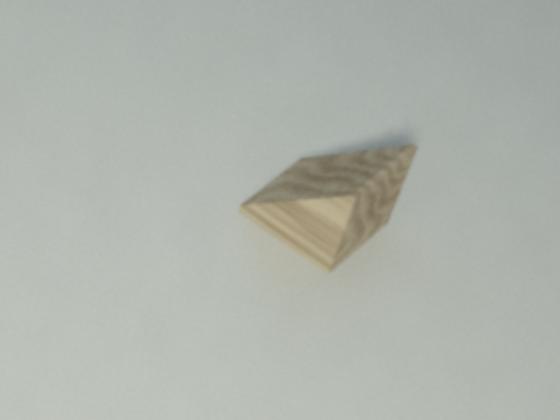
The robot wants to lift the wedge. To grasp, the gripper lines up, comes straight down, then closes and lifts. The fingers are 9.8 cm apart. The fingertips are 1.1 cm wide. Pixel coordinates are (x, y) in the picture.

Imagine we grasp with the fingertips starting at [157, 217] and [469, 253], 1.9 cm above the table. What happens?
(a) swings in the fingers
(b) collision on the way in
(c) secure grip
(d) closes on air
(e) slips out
e
